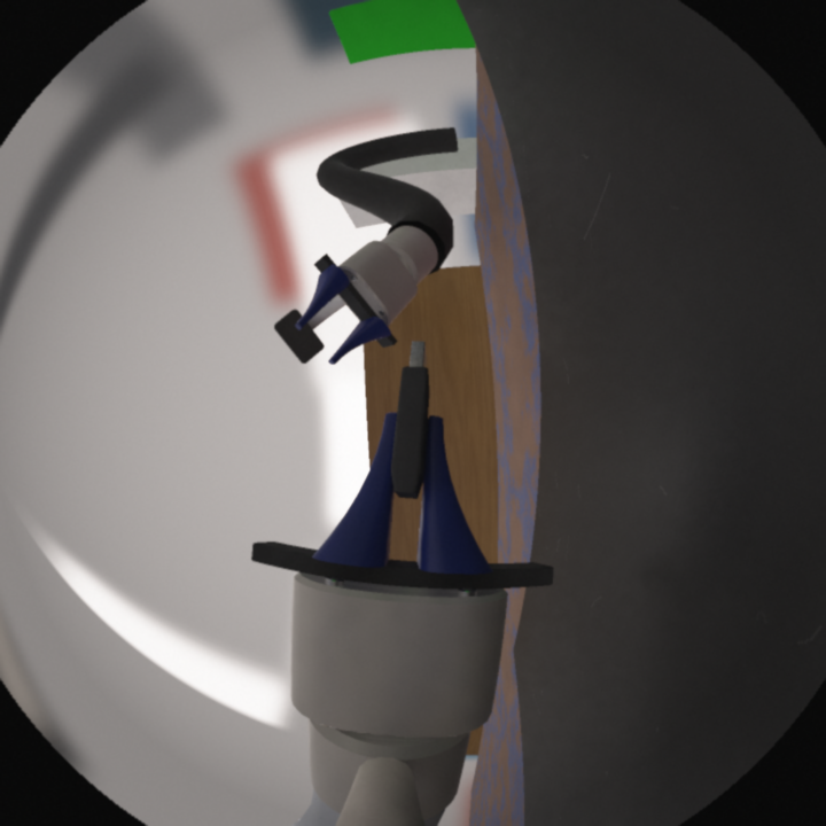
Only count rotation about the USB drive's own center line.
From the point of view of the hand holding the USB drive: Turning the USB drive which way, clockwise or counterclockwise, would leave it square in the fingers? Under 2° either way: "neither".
Clockwise
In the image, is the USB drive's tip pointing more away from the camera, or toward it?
Away
